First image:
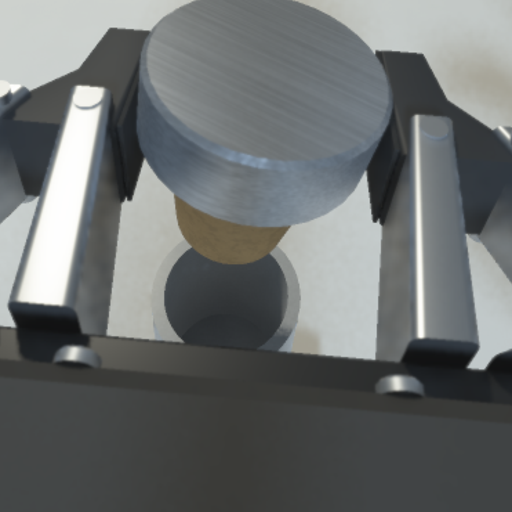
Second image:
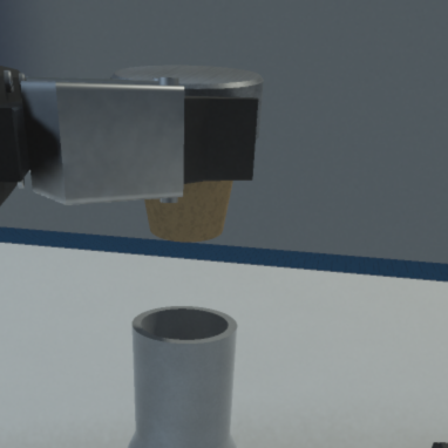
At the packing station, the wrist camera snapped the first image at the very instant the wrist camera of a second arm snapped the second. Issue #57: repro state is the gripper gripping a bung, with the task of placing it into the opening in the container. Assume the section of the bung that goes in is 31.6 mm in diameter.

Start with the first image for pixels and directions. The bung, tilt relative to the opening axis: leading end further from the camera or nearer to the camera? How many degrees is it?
2° further
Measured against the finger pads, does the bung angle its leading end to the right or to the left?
left
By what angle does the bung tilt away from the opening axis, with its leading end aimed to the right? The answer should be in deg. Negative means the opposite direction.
-7
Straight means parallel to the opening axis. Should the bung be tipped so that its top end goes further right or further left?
left
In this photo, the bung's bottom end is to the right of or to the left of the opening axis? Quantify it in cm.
0.04 cm right
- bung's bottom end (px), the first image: [231, 212]
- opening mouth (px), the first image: [226, 291]
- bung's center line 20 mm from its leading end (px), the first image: [246, 155]
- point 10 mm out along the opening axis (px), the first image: [227, 270]
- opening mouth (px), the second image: [184, 323]
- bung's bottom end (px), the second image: [186, 229]
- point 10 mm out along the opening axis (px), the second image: [185, 297]
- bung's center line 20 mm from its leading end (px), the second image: [186, 166]
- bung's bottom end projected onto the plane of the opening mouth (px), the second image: [184, 323]
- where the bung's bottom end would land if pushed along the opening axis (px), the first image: [227, 291]
